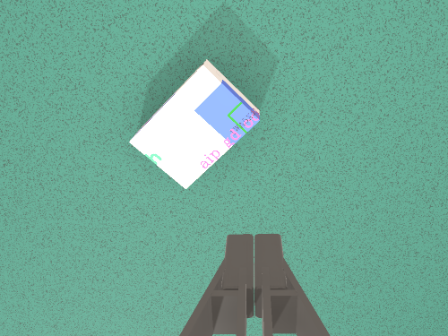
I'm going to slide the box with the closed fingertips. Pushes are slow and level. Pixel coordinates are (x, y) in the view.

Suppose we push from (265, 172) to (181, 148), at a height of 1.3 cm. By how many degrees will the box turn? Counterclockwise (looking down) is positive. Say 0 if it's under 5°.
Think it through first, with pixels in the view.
In the view, it goes mostly left.
The center of mass is at (196, 125).
The push's line passes below the center of mass.
Pushing left, below the center of mass, turns it clockwise.
Answer: -37
